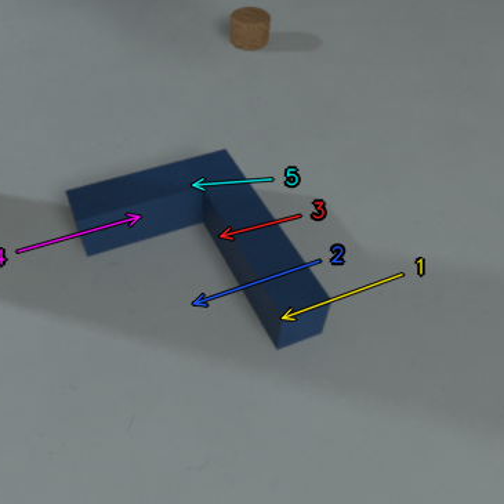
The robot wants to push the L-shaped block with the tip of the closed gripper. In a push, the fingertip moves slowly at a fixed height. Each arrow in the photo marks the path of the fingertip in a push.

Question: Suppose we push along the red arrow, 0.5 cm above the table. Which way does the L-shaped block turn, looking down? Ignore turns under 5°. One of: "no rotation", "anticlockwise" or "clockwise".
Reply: no rotation
